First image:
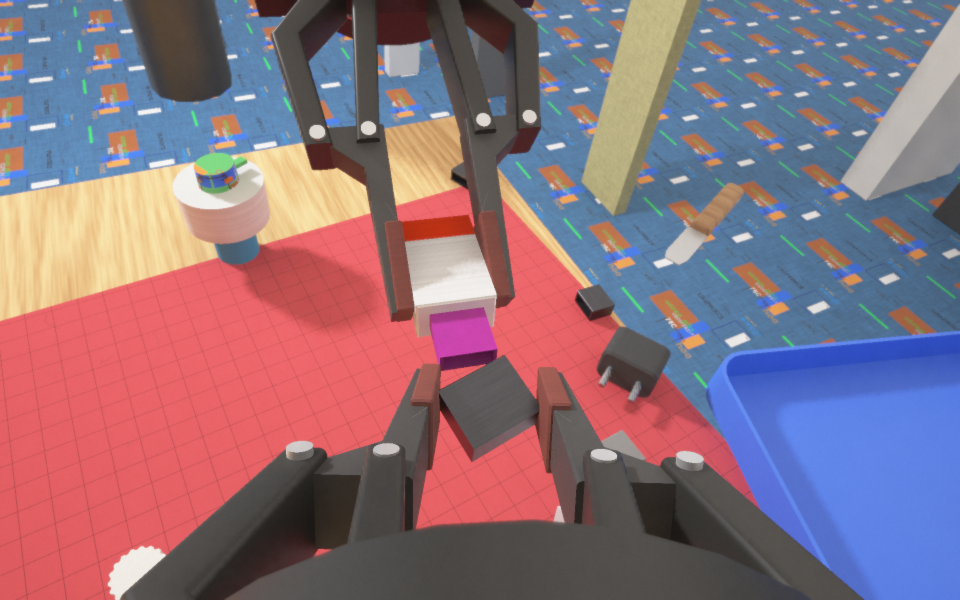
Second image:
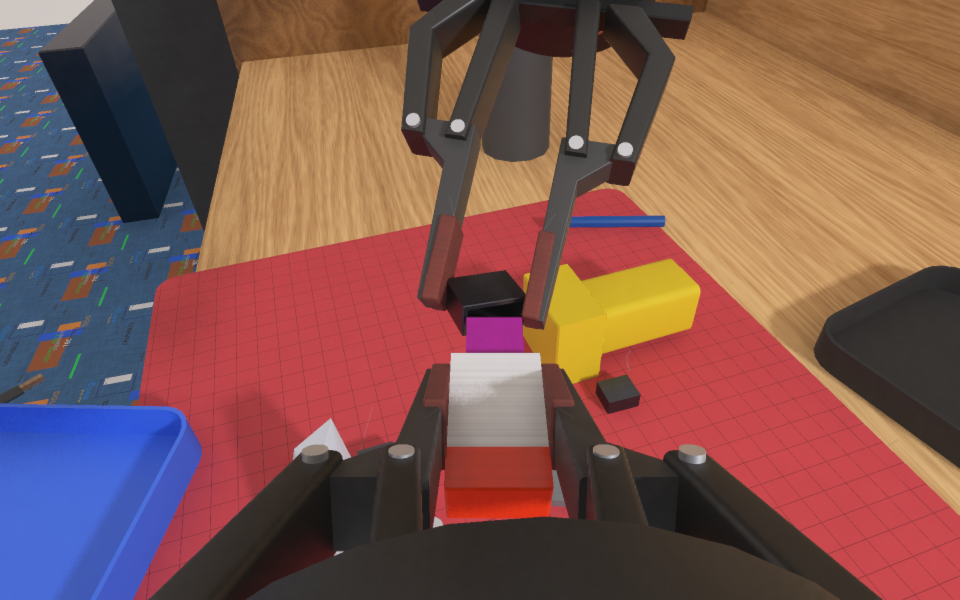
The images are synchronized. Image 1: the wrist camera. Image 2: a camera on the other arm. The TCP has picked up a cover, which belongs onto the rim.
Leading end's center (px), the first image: (470, 380)
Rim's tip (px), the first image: (468, 360)
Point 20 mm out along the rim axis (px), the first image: (485, 420)
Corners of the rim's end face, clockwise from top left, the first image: (439, 357), (497, 348), (496, 362), (439, 371)
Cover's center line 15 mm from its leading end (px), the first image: (500, 426)
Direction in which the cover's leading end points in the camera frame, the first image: [-0.53, -0.74, 0.41]
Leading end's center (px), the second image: (495, 316)
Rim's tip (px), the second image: (494, 324)
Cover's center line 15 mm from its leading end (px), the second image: (478, 293)
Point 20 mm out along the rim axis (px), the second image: (492, 278)
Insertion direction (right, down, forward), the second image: [0.00, 0.70, -0.72]
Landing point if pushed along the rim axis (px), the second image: (495, 329)
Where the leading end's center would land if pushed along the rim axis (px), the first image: (466, 365)
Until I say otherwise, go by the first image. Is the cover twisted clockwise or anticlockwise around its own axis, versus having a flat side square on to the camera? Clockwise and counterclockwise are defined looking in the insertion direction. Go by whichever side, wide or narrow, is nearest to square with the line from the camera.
Clockwise
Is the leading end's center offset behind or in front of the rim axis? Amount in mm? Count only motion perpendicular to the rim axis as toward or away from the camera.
Behind, 1.9 mm
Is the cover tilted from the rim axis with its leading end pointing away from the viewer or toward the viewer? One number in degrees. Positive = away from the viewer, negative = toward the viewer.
-16.8
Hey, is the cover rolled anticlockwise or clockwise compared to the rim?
Anticlockwise
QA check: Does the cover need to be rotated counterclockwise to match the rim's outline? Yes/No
No
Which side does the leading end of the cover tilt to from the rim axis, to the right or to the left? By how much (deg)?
Left, 16.7°
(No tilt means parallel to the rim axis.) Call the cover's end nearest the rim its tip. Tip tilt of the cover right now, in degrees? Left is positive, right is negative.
+16.7°
